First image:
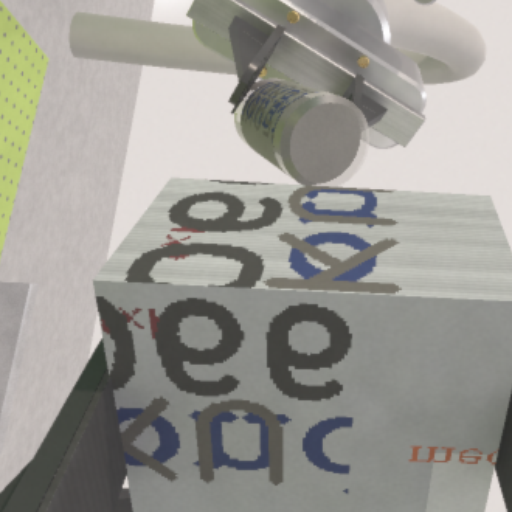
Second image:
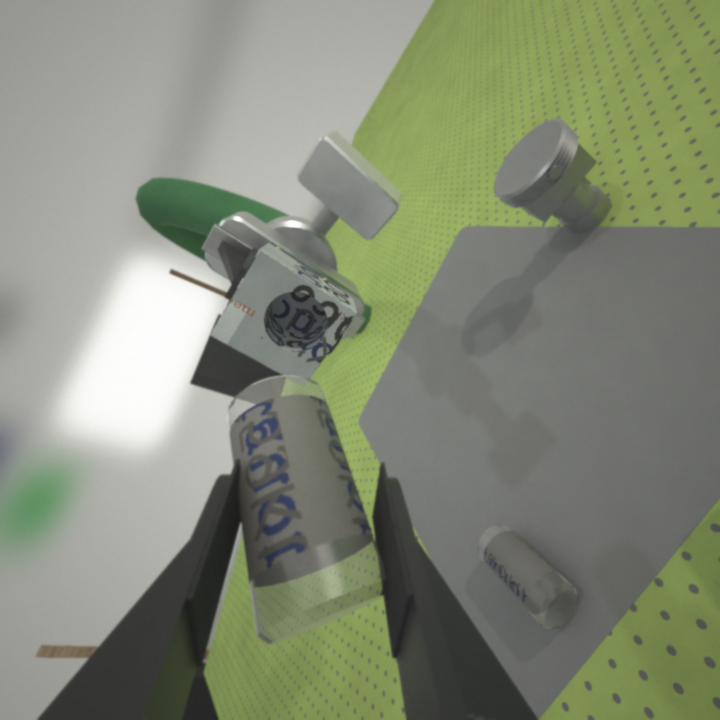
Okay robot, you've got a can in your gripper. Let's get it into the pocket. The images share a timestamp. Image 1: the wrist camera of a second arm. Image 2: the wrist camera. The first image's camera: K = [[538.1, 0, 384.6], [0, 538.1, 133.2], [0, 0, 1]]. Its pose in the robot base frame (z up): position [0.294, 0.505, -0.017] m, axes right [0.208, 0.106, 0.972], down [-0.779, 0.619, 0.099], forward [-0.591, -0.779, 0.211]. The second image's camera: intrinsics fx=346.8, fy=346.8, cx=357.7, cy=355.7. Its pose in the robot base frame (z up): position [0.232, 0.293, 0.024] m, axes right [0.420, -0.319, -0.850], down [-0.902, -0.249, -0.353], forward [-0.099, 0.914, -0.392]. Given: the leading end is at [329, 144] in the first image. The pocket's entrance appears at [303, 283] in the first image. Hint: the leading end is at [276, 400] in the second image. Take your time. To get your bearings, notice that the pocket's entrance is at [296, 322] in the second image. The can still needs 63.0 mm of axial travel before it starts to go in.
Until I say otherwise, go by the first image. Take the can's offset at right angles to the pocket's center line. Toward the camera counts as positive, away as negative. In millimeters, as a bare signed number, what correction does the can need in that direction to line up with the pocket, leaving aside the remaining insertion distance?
2.7

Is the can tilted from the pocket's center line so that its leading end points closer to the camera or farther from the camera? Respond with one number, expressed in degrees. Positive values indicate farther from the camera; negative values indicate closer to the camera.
-18

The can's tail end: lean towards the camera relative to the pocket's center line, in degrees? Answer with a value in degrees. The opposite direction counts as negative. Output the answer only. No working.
-18

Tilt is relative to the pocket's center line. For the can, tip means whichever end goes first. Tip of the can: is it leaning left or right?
Right.

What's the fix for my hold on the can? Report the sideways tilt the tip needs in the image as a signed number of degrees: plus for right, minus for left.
-26°

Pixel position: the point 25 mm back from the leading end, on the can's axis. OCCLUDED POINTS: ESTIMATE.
[298, 128]

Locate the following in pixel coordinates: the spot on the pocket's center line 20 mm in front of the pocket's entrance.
[316, 219]

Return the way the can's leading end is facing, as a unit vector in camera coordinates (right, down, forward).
[0.49, 0.18, -0.85]

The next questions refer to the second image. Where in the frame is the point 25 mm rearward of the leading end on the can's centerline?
[296, 483]

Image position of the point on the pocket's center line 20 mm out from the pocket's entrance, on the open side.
[292, 338]

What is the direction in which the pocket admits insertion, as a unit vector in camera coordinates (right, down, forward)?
[-0.08, -0.40, 0.91]

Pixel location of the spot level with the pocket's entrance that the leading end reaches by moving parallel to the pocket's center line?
[294, 328]

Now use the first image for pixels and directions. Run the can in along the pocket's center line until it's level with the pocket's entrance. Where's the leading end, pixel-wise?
[298, 296]

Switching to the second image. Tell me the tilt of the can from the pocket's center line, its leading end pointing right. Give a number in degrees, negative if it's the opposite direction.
-23

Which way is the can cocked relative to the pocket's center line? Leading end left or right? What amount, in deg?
23° left
